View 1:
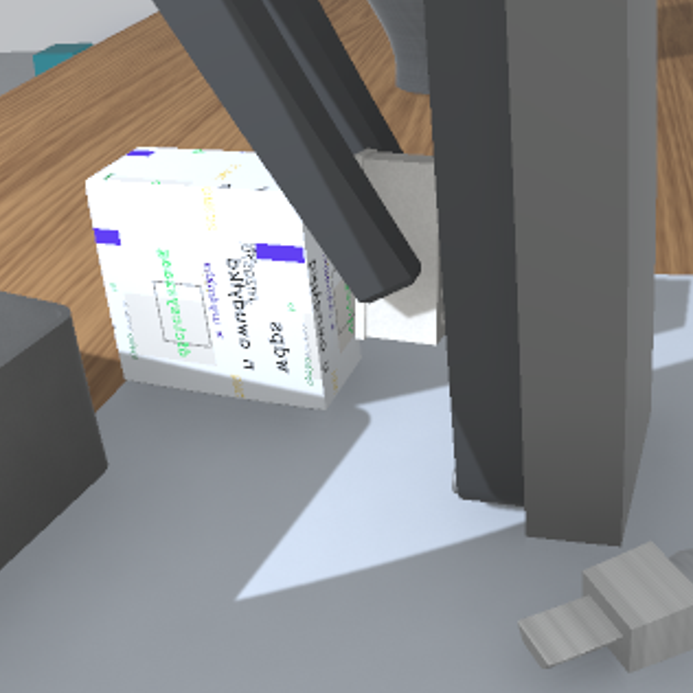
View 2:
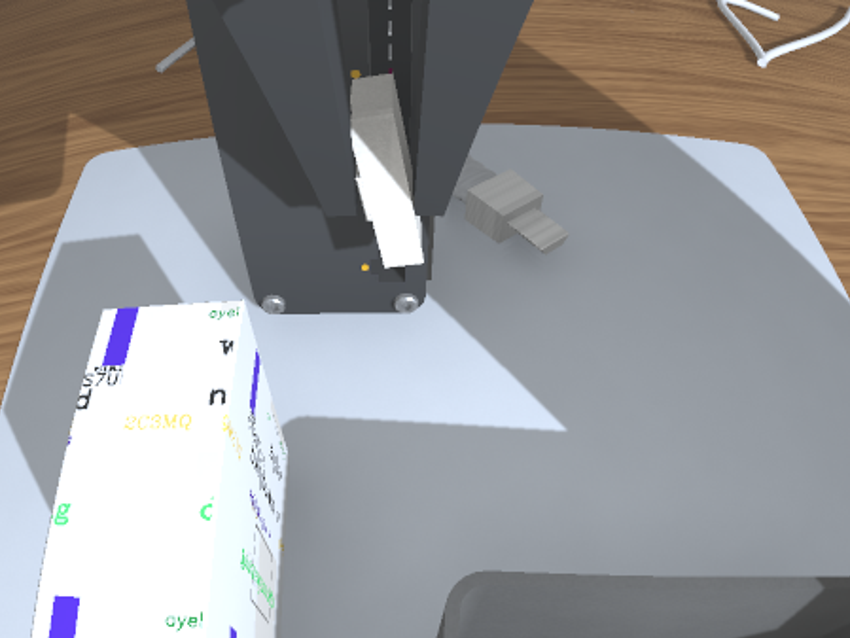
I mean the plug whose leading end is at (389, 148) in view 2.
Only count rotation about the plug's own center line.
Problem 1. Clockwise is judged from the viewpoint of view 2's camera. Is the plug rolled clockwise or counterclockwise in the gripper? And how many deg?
counterclockwise, 10 degrees
